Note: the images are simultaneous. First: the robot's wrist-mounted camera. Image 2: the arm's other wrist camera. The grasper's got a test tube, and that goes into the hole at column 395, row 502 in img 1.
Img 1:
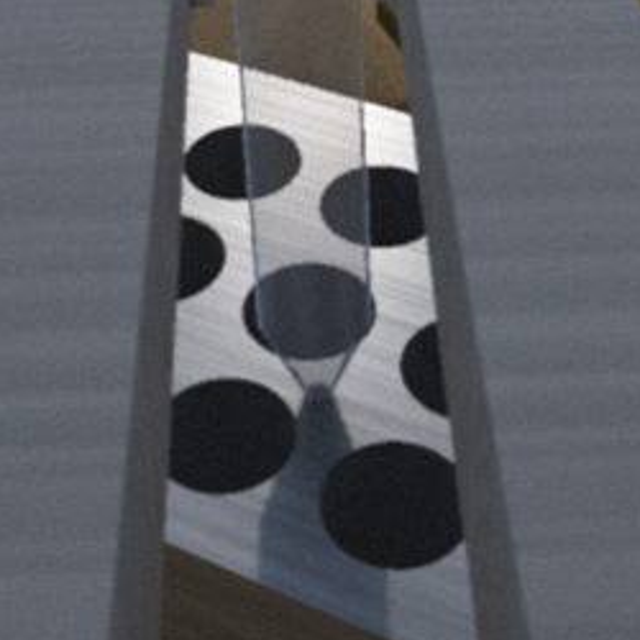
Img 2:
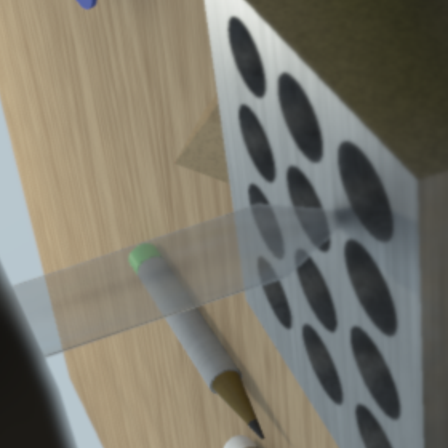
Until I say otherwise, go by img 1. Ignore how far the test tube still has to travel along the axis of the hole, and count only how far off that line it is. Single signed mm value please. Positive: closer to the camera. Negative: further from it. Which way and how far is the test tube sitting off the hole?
-13.6
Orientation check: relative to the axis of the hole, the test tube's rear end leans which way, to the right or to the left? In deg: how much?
1 deg left
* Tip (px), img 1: (318, 390)
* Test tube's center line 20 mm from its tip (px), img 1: (310, 237)
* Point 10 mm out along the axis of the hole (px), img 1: (395, 425)
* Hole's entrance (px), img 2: (364, 191)
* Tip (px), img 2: (335, 218)
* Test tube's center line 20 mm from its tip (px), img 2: (209, 260)
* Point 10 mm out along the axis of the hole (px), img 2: (295, 213)
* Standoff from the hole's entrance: 0.2 mm
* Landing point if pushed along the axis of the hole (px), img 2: (336, 218)
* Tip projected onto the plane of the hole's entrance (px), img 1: (318, 391)
